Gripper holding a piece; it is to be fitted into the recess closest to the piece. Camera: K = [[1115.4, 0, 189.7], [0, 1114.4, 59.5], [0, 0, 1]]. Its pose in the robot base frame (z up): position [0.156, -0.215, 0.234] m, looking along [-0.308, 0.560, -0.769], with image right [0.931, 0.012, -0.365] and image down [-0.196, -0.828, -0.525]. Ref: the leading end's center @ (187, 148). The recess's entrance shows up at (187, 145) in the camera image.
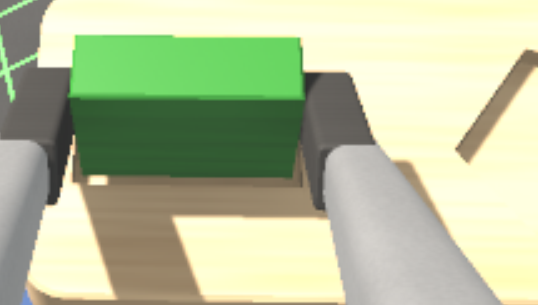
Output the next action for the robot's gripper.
It's lined up and straight, so guide it straight in.

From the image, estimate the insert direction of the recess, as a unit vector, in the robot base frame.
[-0.37, 0.00, -0.93]

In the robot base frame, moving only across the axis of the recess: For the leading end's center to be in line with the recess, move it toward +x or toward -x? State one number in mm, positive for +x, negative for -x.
0.0

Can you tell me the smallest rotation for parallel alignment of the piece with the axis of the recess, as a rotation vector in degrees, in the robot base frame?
[0, 0, 0]

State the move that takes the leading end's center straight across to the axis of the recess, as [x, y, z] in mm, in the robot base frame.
[0.0, 1.2, 0.0]

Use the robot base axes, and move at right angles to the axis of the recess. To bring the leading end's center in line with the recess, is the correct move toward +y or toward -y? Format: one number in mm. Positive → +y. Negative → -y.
1.2

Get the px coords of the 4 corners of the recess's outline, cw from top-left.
(77, 105), (298, 109), (302, 187), (70, 184)

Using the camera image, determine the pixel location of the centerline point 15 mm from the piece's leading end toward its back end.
(187, 102)

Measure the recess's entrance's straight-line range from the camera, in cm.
19.7 cm

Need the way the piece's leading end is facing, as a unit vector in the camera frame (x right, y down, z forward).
[0.00, 0.56, 0.83]

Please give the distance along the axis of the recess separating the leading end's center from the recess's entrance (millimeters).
1.2

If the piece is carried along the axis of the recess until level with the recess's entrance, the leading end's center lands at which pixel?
(187, 151)
